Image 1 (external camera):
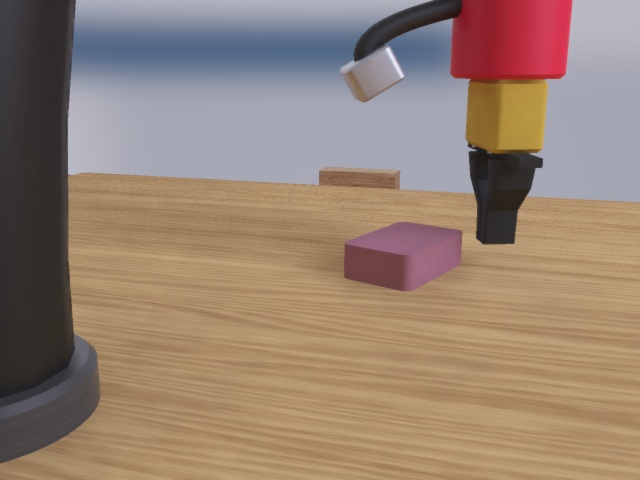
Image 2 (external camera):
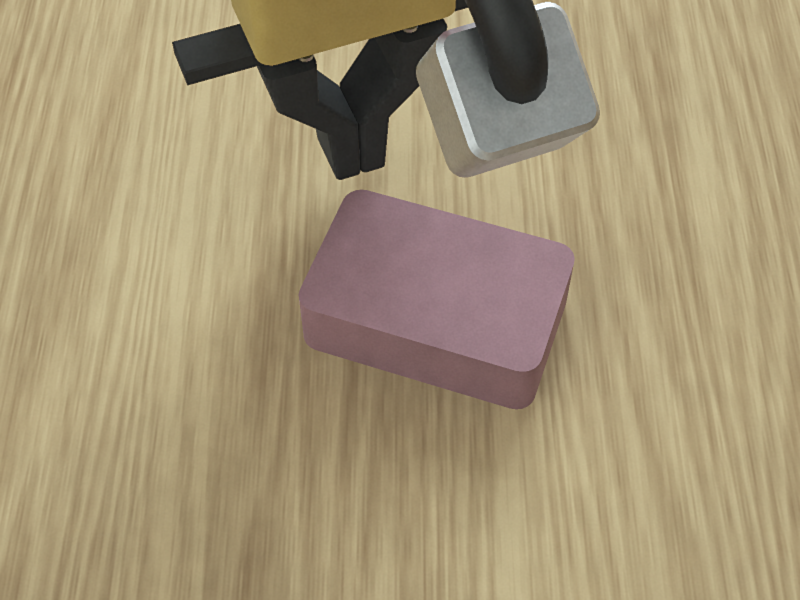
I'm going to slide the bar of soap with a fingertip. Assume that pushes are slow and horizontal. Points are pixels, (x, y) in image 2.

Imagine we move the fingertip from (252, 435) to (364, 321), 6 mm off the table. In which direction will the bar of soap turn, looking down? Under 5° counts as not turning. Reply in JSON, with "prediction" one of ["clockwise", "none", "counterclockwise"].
{"prediction": "clockwise"}
